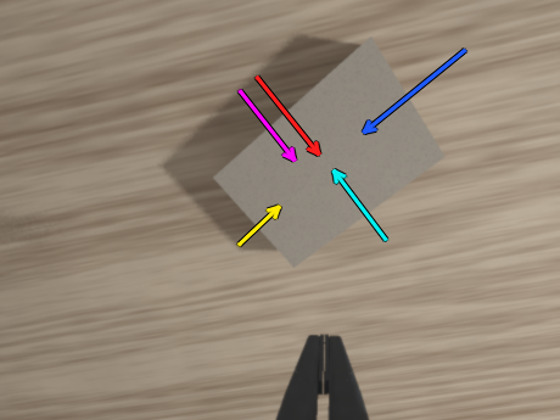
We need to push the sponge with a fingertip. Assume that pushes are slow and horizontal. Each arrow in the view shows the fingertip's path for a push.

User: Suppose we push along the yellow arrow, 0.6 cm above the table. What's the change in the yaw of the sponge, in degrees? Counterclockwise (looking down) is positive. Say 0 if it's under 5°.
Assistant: 0
